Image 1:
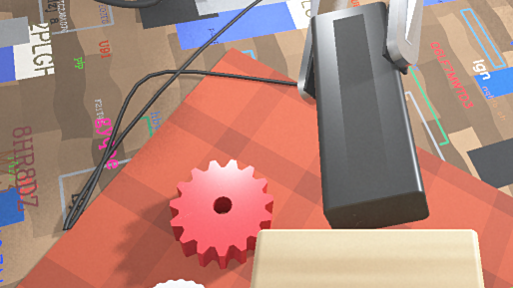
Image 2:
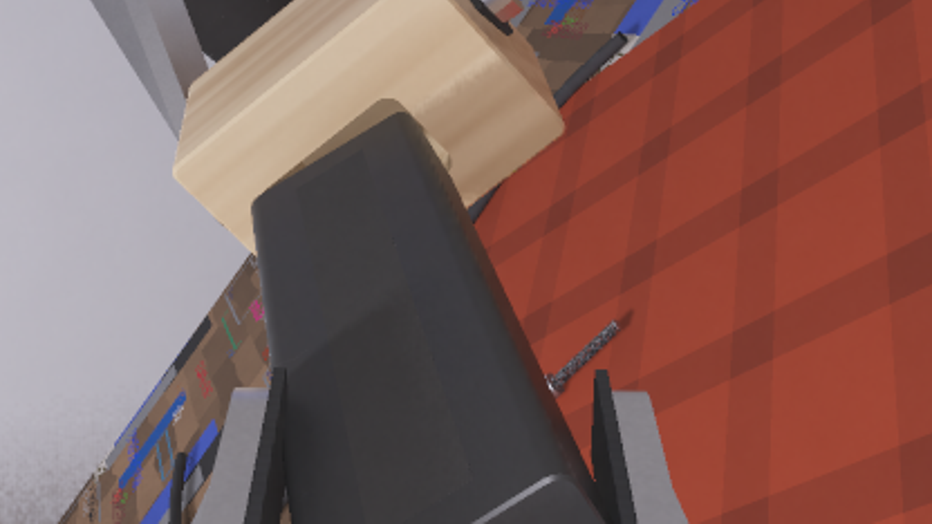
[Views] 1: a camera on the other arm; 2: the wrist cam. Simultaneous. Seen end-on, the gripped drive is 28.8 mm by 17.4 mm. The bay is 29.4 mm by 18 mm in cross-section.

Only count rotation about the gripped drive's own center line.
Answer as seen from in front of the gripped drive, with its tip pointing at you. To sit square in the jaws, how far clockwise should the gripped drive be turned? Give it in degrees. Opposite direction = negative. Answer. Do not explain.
-28.8
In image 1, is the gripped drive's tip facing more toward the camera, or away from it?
toward
